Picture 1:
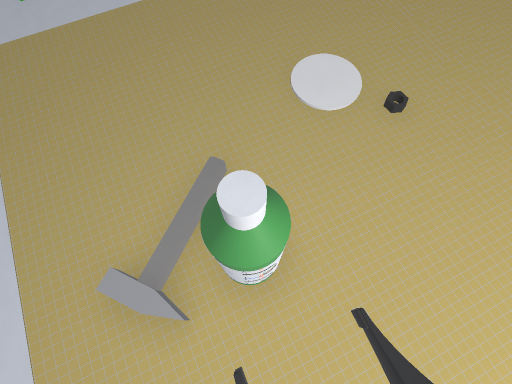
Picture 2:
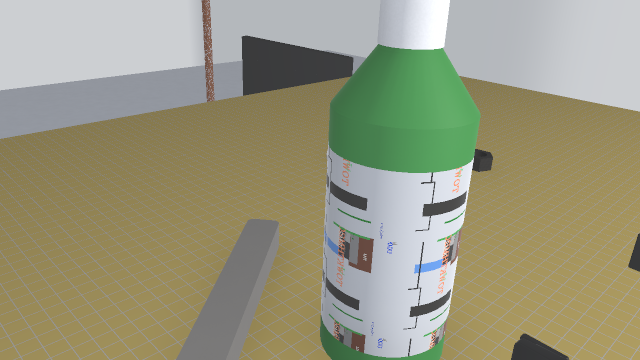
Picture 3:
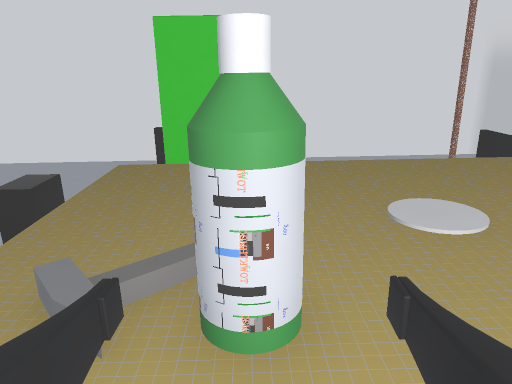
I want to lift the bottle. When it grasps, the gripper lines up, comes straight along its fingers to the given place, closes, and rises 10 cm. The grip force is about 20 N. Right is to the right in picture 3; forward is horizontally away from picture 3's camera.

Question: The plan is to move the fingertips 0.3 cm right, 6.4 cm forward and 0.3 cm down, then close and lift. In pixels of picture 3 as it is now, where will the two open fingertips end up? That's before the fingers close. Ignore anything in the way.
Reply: (169, 234) and (353, 232)

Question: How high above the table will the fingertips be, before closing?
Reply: 7.2 cm

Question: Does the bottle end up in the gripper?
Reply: No.

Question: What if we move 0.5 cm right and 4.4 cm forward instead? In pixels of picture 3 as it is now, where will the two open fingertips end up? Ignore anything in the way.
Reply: (162, 245) and (366, 244)

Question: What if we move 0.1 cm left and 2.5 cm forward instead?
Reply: (137, 265) and (365, 263)

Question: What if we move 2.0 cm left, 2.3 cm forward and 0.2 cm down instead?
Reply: (94, 271) and (323, 269)
